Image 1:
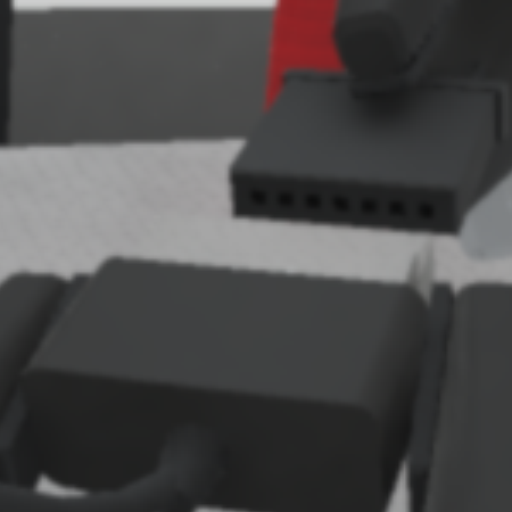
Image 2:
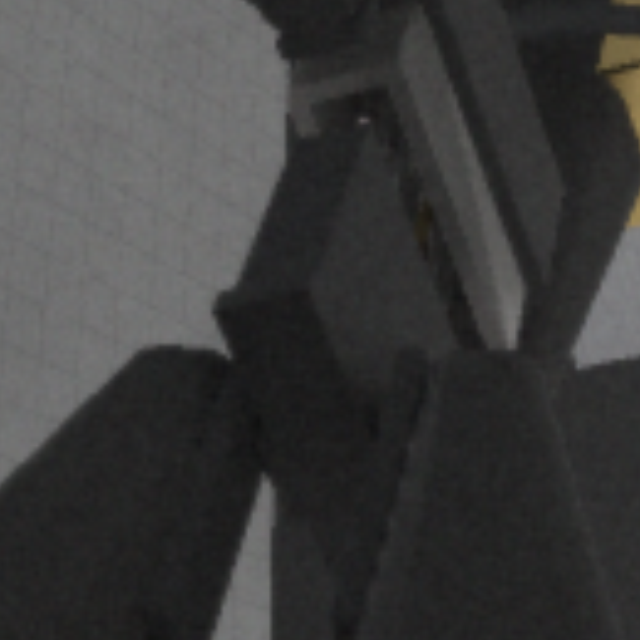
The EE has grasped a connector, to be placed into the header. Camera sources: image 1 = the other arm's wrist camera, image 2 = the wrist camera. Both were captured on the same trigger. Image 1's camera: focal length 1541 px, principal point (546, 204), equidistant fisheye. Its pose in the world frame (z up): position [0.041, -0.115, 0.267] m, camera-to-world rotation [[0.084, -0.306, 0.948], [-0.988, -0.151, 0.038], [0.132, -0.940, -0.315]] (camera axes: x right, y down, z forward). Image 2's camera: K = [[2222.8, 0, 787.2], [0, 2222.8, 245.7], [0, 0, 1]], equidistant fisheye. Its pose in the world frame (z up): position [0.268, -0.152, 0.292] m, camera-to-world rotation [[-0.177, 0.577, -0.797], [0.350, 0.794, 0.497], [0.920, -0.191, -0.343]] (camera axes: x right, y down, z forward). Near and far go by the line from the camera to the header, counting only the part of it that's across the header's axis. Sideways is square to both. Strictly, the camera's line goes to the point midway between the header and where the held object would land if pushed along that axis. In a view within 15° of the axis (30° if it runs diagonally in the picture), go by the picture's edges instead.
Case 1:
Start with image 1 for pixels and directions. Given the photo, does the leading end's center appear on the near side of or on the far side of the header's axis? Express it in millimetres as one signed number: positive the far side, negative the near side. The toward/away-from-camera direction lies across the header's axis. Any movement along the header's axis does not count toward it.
-1.9

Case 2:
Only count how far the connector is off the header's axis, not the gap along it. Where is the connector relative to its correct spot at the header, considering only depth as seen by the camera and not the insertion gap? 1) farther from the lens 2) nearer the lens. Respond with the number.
2

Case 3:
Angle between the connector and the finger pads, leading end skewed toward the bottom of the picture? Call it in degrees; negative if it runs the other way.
0

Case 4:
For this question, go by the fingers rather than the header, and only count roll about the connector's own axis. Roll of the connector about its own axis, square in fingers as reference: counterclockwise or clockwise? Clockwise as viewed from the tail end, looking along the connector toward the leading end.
counterclockwise
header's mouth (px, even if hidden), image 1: (295, 266)
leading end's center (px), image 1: (341, 204)
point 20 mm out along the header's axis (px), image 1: (354, 154)
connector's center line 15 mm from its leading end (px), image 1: (381, 126)
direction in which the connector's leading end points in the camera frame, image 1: [-0.14, 0.49, -0.86]
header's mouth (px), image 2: (400, 232)
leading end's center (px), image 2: (389, 271)
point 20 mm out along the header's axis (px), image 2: (351, 402)
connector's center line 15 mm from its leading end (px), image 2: (350, 407)
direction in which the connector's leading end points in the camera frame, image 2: [-0.01, -0.50, 0.87]
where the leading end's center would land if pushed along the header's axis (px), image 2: (408, 204)
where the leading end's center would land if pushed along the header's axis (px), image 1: (314, 255)

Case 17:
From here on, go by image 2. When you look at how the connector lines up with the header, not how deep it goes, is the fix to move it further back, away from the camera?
Yes

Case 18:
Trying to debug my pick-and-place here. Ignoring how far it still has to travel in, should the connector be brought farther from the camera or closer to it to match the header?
Farther
